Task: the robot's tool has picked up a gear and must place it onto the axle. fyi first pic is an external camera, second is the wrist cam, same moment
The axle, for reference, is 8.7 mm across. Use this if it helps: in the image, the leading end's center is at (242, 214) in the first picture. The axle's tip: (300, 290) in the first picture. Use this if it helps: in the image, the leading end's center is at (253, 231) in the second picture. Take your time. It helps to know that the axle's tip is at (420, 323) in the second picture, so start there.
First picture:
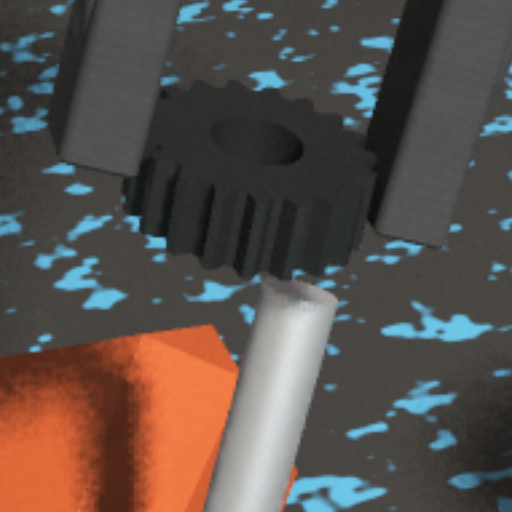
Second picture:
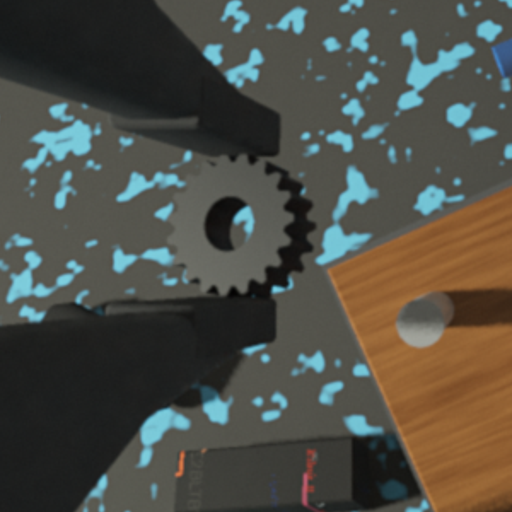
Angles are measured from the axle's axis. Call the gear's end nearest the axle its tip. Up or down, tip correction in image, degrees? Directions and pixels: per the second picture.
Up 7°
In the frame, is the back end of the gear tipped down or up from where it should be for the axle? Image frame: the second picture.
up
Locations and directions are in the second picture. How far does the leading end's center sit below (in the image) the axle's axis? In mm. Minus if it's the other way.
-16
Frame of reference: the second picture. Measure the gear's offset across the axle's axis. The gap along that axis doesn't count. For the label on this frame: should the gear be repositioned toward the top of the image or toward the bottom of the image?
Bottom
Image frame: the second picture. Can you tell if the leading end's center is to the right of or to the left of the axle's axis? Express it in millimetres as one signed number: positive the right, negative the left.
-27
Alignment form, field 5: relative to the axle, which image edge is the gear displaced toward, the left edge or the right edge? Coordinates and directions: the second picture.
Left edge
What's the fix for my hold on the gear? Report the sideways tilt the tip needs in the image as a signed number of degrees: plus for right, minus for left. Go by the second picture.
-16°
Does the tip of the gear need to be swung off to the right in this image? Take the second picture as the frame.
No.
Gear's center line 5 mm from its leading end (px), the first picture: (251, 170)
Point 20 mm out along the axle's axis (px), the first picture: (346, 120)
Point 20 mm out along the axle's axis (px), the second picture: (412, 330)
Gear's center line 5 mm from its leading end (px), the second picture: (238, 227)
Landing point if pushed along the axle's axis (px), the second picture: (270, 234)
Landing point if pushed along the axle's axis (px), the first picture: (210, 339)
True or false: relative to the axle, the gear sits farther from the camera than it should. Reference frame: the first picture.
False
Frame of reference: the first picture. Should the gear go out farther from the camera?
Yes
